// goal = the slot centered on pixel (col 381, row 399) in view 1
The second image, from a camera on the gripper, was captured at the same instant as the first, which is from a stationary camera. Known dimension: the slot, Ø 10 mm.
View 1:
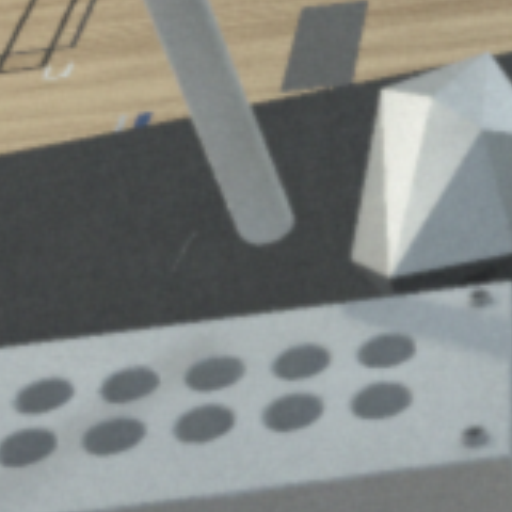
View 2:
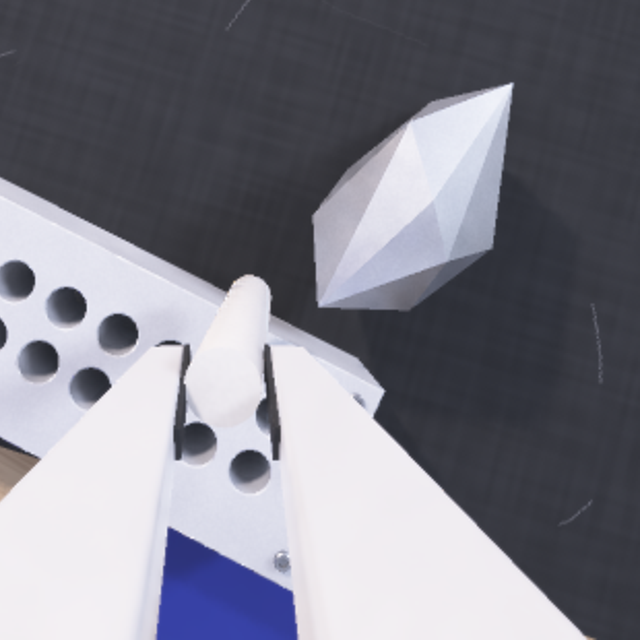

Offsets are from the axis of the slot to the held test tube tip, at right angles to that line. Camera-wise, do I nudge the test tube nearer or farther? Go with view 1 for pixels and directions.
nearer
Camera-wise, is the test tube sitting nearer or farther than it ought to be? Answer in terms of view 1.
farther
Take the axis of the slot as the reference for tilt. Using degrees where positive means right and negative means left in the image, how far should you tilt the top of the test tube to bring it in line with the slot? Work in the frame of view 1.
5°
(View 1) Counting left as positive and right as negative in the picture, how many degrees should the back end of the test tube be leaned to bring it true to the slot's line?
-5°
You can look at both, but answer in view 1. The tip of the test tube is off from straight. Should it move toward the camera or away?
toward
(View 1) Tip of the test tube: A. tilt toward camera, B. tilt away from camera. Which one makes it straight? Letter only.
A
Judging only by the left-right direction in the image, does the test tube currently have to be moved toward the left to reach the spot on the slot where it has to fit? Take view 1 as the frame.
No
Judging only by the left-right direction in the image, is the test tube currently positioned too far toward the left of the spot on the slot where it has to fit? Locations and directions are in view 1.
Yes
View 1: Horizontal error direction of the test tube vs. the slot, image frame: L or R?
L
